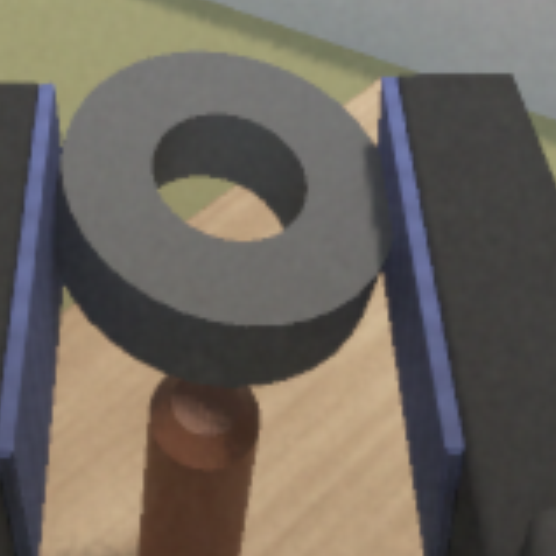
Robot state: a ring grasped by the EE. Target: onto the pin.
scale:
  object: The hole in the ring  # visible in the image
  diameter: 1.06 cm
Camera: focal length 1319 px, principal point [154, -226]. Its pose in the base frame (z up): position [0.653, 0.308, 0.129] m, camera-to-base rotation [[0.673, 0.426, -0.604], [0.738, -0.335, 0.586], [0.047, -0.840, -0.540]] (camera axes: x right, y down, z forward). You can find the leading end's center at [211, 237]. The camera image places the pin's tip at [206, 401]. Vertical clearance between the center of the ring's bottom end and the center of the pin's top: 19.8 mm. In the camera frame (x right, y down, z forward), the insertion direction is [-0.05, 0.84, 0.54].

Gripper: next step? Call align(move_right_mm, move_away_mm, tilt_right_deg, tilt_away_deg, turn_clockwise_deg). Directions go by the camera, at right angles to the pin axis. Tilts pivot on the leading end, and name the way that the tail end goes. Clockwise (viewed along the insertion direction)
align(0.9, 0.3, -6, -1, 0)

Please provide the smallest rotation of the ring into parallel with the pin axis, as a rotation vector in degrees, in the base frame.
[5, -4, 0]

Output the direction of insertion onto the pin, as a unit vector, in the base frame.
[0.00, 0.00, -1.00]

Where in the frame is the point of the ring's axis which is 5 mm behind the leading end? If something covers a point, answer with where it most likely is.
[225, 190]

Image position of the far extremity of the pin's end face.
[209, 370]

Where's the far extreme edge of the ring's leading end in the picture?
[225, 117]

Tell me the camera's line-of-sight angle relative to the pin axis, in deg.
32°

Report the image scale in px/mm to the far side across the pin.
12.0

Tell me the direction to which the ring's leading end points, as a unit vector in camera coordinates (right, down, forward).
[-0.16, 0.83, 0.53]

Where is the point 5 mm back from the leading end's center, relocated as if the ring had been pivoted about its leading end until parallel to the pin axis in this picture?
[217, 189]

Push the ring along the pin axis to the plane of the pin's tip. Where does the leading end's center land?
[194, 403]

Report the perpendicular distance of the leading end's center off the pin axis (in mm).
1 mm
